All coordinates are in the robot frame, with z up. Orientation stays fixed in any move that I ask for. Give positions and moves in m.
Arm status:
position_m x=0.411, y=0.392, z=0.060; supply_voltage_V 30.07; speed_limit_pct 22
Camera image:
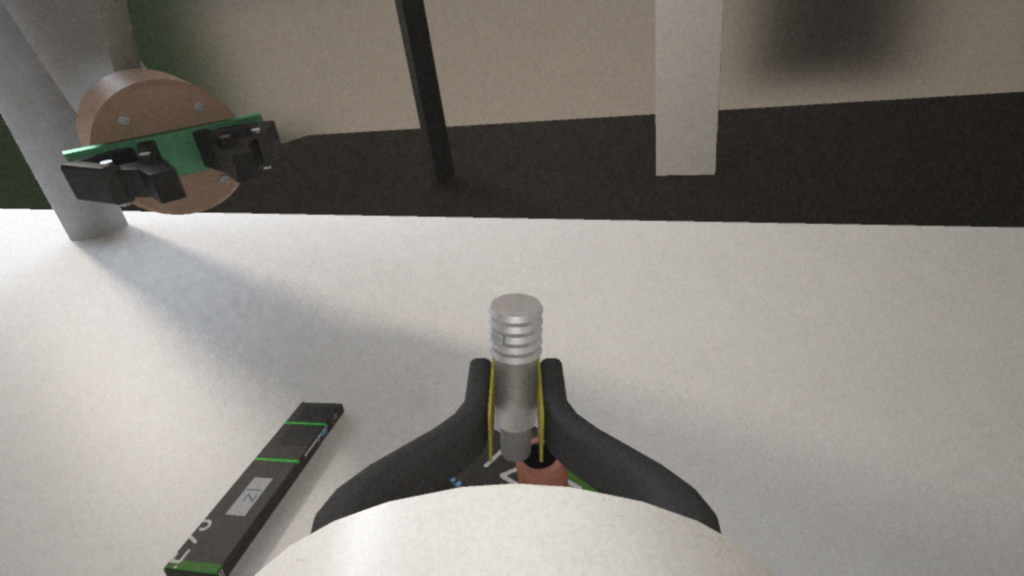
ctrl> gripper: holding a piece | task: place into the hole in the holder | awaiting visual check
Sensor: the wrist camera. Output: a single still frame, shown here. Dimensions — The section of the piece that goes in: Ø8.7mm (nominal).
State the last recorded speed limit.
22%
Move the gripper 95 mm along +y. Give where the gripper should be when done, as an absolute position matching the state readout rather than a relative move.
x=0.411, y=0.487, z=0.060
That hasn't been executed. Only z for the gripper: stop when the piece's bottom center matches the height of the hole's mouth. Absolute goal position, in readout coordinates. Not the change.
x=0.411, y=0.392, z=0.056
